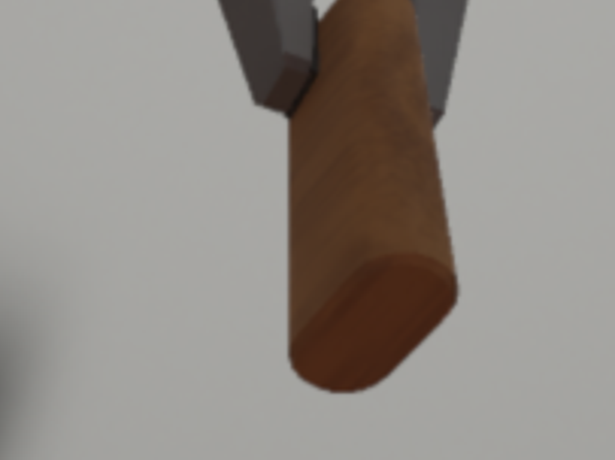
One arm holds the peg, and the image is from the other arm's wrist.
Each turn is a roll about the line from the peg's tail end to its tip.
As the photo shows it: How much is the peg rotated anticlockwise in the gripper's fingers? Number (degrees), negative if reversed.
-7
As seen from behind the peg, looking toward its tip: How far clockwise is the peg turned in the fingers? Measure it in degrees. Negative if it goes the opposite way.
-7
